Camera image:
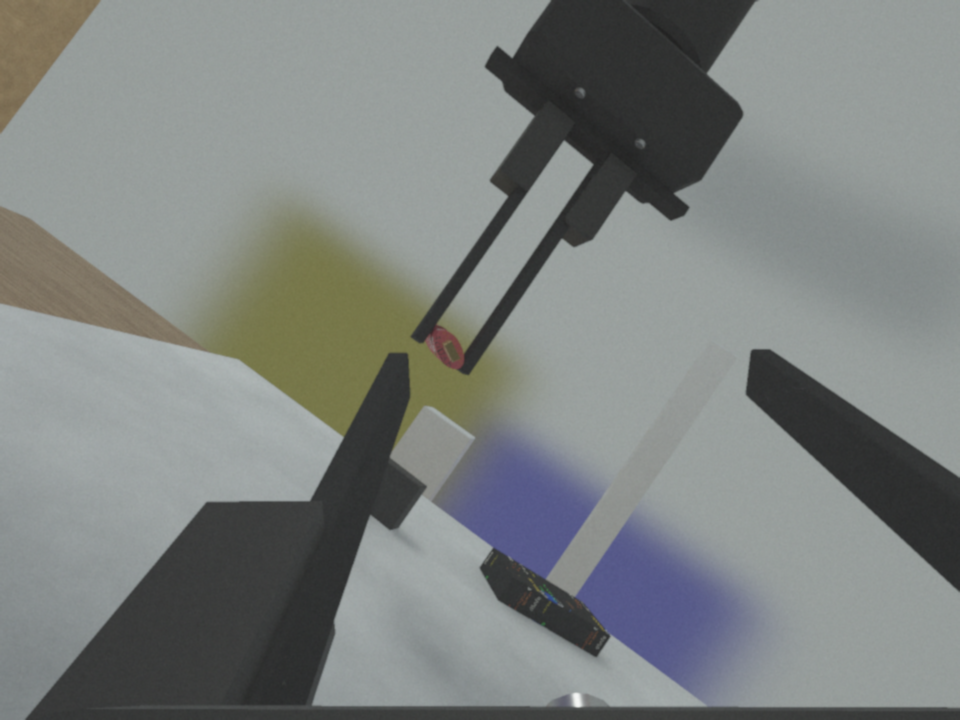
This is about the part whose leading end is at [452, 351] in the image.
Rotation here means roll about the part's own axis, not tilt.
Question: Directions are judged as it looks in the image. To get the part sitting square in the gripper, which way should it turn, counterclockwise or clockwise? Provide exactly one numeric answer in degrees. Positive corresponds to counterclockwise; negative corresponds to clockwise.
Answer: +27
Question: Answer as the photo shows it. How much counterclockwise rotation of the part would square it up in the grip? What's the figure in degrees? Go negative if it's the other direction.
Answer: +27
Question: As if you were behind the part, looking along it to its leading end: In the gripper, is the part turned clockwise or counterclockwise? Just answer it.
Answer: counterclockwise
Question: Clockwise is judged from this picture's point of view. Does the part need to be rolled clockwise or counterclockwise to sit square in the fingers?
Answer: counterclockwise
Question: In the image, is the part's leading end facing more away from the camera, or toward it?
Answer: toward
